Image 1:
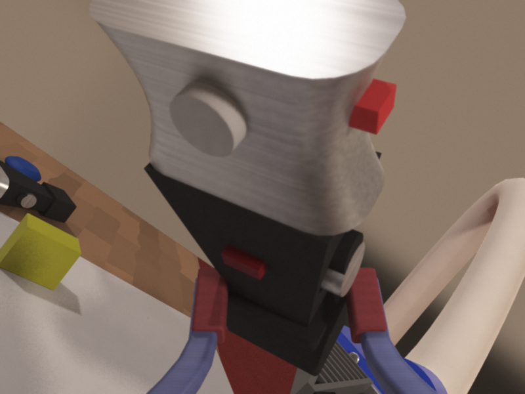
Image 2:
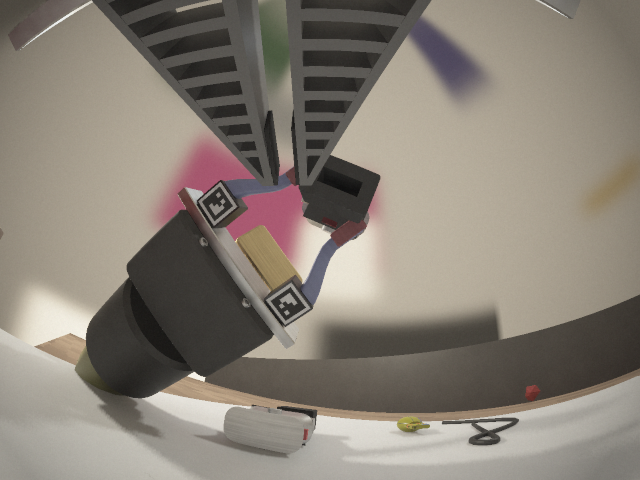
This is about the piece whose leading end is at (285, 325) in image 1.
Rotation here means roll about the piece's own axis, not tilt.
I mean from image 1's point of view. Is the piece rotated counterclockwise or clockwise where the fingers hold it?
Clockwise
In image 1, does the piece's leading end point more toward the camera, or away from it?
Away
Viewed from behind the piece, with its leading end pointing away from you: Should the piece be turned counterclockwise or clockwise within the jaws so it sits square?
Counterclockwise
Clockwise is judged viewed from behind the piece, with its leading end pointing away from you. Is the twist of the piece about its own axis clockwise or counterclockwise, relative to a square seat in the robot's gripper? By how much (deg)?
30.7° clockwise
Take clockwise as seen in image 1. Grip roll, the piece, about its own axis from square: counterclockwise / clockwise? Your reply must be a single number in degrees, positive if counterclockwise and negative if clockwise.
-30.7
